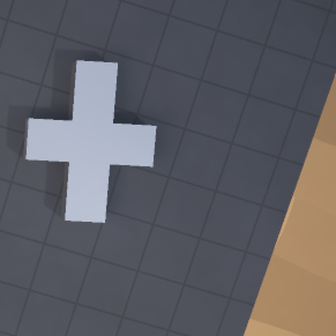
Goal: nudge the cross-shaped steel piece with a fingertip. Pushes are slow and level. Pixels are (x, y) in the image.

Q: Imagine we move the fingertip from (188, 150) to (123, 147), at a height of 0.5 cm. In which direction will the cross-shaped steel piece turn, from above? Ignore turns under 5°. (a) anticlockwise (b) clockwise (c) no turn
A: c
